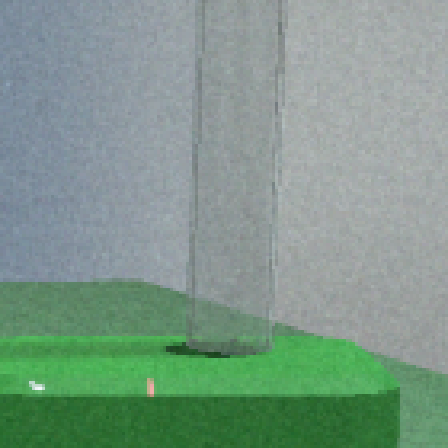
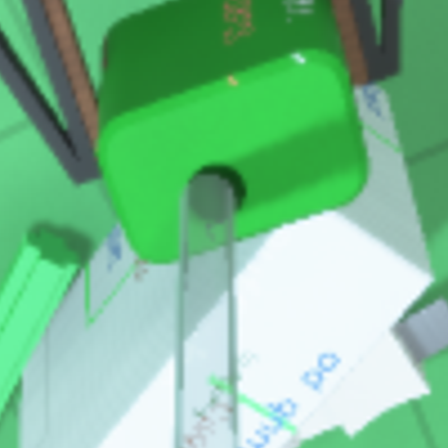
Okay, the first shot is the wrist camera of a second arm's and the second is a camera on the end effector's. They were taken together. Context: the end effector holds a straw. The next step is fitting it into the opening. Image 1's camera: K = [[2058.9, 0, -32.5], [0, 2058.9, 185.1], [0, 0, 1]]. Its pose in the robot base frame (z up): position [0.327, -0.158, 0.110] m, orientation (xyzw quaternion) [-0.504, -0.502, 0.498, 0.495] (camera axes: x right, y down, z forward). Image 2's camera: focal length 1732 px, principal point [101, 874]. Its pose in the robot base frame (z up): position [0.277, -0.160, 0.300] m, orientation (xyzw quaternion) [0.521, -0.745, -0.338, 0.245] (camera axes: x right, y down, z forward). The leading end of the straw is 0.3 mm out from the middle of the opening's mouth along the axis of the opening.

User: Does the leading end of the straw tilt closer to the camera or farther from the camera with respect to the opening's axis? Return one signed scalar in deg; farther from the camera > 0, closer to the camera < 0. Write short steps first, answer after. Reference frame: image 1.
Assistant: If it were straight, the straw would be seen about 81° from end-on
It's seen about 80° from end-on
Its rear end leans 81 - 80 = 1° closer to the camera, so its leading end points farther from the camera
Final answer: 1

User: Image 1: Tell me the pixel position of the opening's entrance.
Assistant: [213, 349]

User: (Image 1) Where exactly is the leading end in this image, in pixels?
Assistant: [229, 345]

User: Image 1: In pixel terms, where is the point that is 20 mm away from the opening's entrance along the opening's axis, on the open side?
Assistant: [215, 89]

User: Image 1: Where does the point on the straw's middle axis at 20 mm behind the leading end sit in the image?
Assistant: [239, 86]

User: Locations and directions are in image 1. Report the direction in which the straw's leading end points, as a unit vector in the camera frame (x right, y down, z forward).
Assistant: [-0.02, 0.99, 0.10]

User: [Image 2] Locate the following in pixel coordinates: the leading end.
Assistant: [207, 200]

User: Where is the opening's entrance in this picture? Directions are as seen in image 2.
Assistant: [215, 192]

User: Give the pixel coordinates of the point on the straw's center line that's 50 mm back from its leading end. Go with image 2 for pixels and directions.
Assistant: [206, 408]

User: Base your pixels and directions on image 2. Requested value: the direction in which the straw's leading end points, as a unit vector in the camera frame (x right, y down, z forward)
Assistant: [0.04, -0.71, 0.70]

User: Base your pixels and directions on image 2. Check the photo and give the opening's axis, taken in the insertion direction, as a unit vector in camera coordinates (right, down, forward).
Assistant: [0.02, -0.71, 0.70]

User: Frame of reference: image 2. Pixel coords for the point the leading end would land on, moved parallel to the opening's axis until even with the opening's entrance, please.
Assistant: [206, 199]

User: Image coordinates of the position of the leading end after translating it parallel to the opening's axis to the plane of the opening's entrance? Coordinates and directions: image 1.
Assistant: [229, 348]
